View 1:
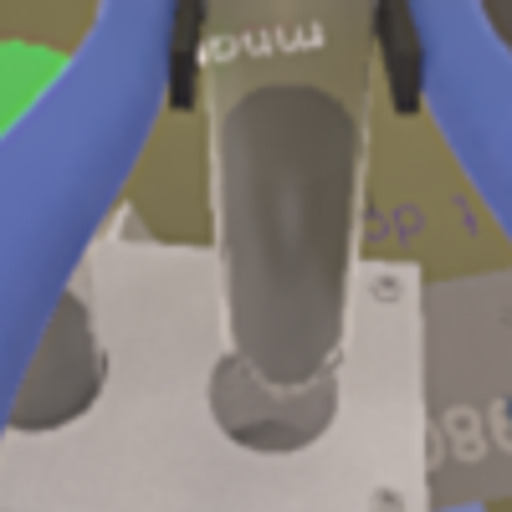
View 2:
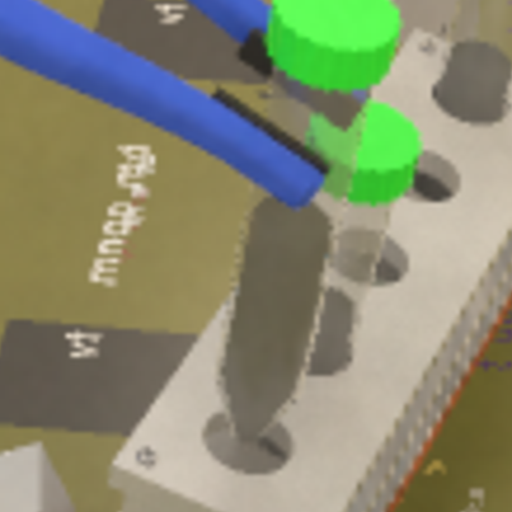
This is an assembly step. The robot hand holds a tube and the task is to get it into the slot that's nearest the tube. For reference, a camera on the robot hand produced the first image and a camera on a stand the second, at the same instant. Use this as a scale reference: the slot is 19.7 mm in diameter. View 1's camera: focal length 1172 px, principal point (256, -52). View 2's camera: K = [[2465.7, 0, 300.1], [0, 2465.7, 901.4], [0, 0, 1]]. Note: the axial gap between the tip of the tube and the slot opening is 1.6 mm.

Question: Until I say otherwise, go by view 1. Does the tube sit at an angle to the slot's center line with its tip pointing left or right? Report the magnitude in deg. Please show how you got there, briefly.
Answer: Tip at (285, 387)
50 mm back along its center line: (288, 170)
If it were straight, that would be at (298, 161)
The difference has a component of 10.0 px left
At about 8.17 px/mm, that's 10.0 / 8.17 = 1.2 mm
Its back end leans asin(1.2 / 50) = 1° that way, so its tip points right
=> right, 1°

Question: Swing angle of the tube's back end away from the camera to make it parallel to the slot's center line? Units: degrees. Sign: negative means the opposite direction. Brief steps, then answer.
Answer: Tip at (285, 387)
50 mm back along its center line: (288, 170)
If it were straight, that would be at (298, 161)
The difference has a component of 8.7 px toward the camera
At about 6.23 px/mm, that's 8.7 / 6.23 = 1.4 mm
Its back end leans asin(1.4 / 50) = 2° that way, so its tip points away from the camera
=> +2

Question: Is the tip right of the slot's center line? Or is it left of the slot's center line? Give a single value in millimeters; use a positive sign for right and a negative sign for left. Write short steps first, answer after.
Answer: Tip at (285, 387), slot at (273, 391)
Gap along the axis ≈ 1.6 mm
Pushed straight in, it lands at (285, 393)
Its miss has a component of 11.8 px right
Scale that way ≈ 6.66 px/mm
Offset = 11.8 / 6.66 = 1.8 mm
=> +1.8
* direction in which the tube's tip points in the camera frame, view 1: [0.01, 0.77, 0.64]
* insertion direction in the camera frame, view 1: [-0.02, 0.79, 0.62]
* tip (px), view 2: (245, 440)
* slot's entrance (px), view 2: (248, 440)
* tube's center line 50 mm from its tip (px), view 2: (286, 250)
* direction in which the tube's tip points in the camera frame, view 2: [-0.18, 0.60, 0.78]
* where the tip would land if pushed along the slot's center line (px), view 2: (244, 445)

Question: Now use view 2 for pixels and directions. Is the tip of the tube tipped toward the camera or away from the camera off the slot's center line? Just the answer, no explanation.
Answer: toward

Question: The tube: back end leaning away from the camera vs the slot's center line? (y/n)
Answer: yes
